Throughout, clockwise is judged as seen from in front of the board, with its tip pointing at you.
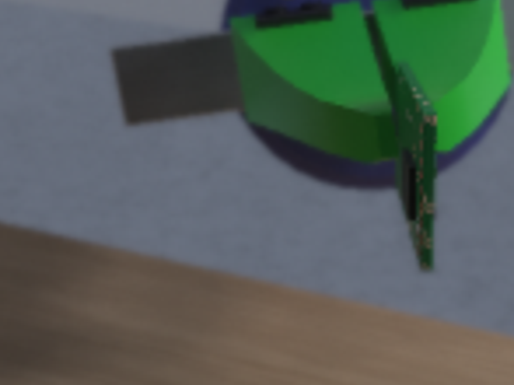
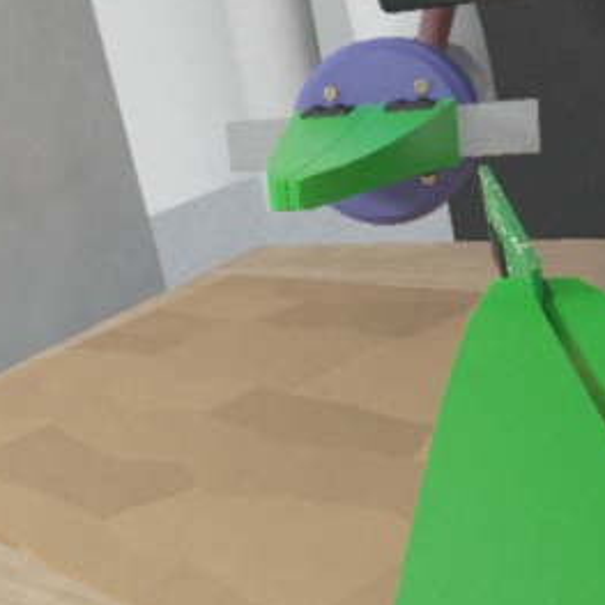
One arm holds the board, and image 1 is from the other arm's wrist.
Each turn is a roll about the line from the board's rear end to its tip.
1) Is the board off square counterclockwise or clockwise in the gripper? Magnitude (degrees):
10° clockwise
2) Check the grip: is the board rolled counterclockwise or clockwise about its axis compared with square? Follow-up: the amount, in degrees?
10° clockwise
